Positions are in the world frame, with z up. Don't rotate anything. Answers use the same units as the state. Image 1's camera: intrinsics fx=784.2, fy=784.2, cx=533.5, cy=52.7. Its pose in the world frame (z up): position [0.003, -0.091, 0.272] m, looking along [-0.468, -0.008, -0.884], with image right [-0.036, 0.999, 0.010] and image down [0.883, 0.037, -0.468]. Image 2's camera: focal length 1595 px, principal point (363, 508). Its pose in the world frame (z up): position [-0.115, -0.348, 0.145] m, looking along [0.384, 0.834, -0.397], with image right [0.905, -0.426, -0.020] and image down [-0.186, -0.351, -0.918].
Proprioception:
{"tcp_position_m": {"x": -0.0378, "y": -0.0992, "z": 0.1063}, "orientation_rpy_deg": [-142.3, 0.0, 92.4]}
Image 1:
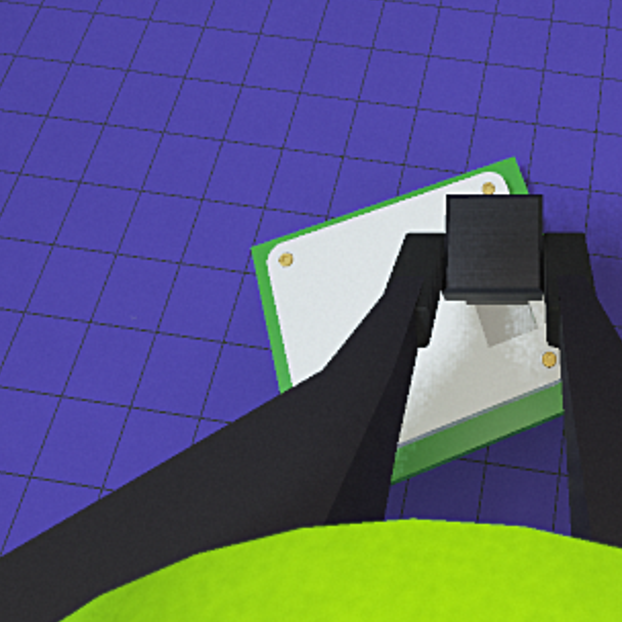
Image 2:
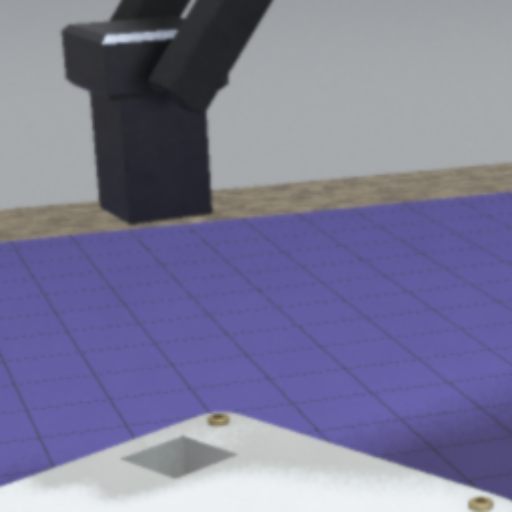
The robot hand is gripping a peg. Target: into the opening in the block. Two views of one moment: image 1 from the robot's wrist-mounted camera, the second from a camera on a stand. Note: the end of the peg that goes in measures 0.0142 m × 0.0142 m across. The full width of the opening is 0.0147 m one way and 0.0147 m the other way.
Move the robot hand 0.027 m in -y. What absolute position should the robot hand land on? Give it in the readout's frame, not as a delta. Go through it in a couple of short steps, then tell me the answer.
Now at {"x": -0.0378, "y": -0.0992, "z": 0.1063}
Move by {"x": 0.0000, "y": -0.0270, "z": 0.0000}
x: -0.0378 + 0.0000 = -0.0378
y: -0.0992 - 0.0270 = -0.1262
z: 0.1063 + 0.0000 = 0.1063
Final answer: {"x": -0.0378, "y": -0.1262, "z": 0.1063}
